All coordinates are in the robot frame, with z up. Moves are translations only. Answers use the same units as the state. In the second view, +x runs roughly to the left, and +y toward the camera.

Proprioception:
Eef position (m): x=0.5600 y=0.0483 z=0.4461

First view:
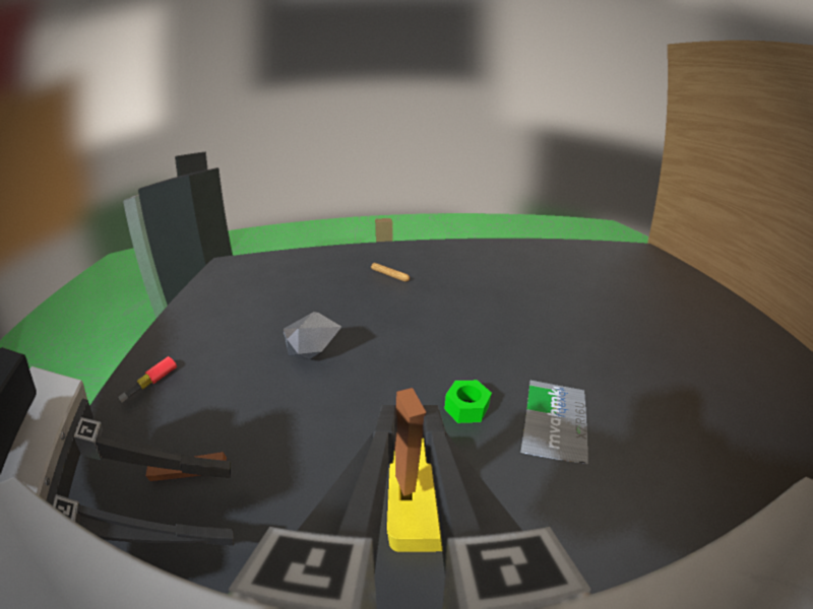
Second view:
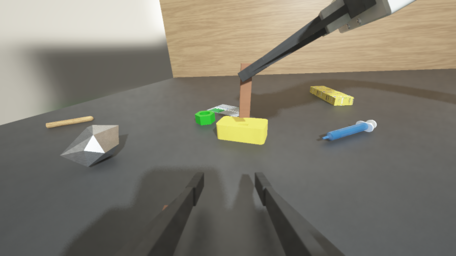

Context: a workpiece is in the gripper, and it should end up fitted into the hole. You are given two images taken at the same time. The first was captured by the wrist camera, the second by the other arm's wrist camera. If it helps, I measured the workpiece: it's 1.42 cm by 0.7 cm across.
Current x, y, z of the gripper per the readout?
x=0.5600 y=0.0483 z=0.4461
